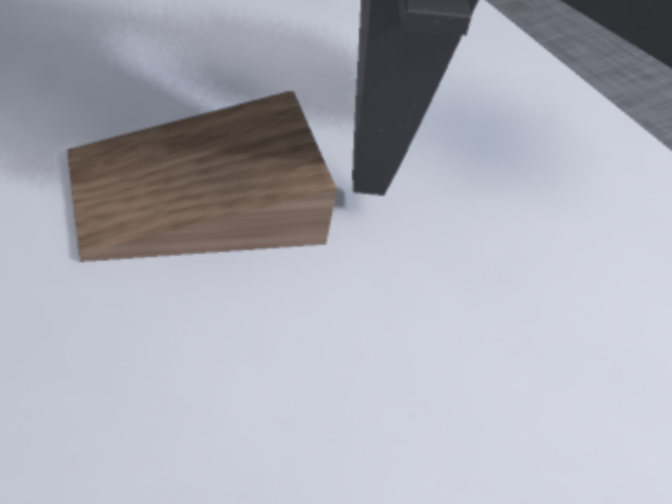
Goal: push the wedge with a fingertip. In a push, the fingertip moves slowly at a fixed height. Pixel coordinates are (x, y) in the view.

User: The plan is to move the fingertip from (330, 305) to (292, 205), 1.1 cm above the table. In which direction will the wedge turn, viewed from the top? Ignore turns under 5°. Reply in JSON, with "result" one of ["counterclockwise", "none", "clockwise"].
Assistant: {"result": "counterclockwise"}
